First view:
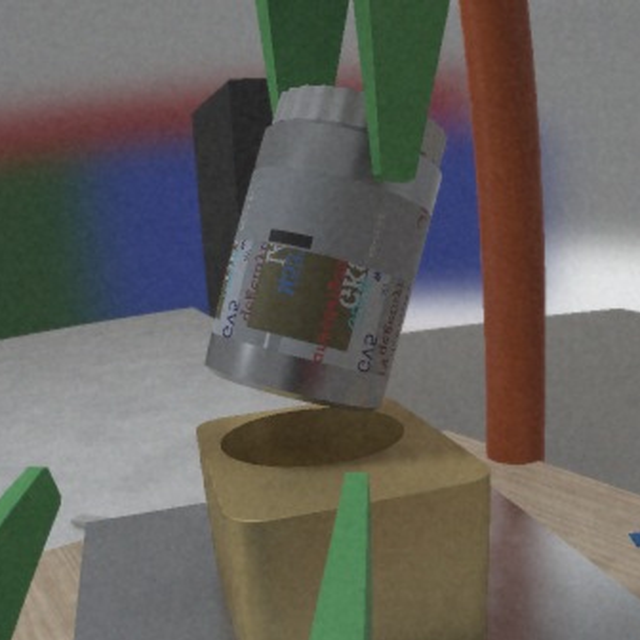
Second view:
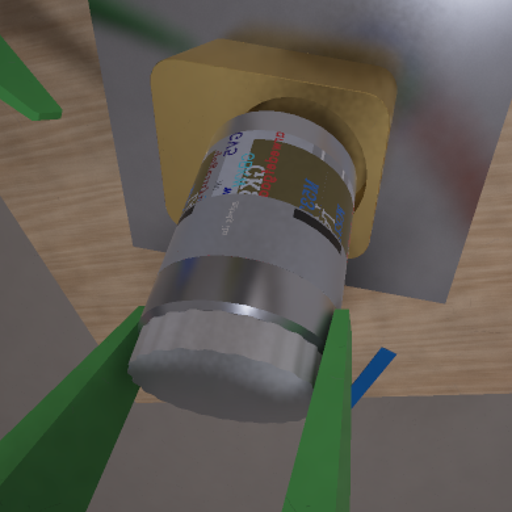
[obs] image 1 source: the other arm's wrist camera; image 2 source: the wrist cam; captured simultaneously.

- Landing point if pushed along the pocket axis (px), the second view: (293, 159)
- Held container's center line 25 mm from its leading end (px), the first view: (309, 320)
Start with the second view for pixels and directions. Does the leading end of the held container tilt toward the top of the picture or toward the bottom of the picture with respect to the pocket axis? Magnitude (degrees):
21° up
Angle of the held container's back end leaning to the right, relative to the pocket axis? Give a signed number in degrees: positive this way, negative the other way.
1
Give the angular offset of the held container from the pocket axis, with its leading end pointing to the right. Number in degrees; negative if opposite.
-1
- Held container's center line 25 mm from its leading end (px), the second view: (272, 216)
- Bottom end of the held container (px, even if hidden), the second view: (283, 173)
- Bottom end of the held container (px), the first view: (291, 389)
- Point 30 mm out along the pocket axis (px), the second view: (280, 199)
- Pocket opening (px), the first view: (312, 433)
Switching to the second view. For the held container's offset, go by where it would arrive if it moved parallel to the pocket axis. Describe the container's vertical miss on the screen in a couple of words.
Too far up
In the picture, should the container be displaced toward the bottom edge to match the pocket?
Yes
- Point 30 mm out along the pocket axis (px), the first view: (305, 353)
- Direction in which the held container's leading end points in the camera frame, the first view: [-0.25, 0.95, 0.17]
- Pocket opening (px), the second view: (296, 172)
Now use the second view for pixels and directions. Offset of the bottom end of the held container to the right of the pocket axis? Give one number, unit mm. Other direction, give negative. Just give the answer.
-1
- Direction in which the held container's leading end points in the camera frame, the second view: [0.09, -0.84, 0.53]
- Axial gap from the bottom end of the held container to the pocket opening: 18 mm
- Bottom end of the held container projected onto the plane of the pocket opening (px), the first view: (296, 438)
